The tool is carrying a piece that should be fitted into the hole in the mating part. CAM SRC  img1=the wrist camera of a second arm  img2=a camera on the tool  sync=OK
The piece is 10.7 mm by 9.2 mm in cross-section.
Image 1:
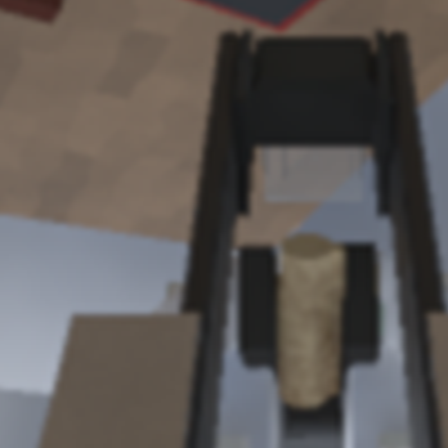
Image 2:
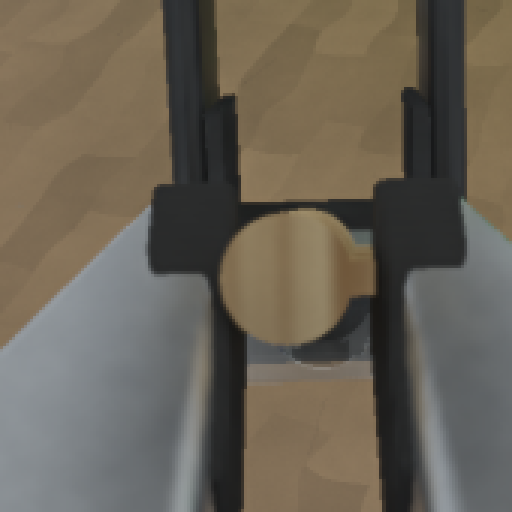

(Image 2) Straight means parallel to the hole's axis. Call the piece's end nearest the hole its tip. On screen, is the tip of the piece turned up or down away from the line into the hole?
down
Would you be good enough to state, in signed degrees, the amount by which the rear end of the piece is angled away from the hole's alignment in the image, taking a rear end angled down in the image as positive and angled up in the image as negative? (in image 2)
-9.5°
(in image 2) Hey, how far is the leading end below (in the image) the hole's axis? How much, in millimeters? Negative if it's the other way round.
-7.9
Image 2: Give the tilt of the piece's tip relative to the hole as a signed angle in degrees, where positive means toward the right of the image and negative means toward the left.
+1.8°
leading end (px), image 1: [307, 246]
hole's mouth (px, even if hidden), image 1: [313, 178]
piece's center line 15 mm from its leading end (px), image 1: [305, 322]
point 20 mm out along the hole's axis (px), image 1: [313, 269]
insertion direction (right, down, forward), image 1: [0.00, -0.85, -0.52]
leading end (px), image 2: [307, 259]
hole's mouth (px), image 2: [322, 318]
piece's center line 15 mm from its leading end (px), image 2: [298, 268]
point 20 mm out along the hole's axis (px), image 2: [321, 379]
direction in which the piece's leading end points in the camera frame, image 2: [0.05, -0.06, 1.00]
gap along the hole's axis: 8.3 mm
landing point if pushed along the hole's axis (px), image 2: [308, 241]
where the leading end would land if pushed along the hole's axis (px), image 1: [306, 206]
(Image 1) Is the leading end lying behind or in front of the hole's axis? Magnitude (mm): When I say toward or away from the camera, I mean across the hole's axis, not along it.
7.9 mm in front
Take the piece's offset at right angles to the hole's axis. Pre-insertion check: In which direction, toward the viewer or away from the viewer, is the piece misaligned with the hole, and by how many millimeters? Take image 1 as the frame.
Toward the viewer, 7.9 mm
